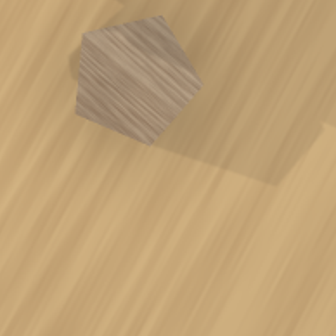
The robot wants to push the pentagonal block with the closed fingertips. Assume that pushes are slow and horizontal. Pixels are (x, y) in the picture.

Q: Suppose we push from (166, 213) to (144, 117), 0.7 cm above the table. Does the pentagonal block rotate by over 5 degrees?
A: No
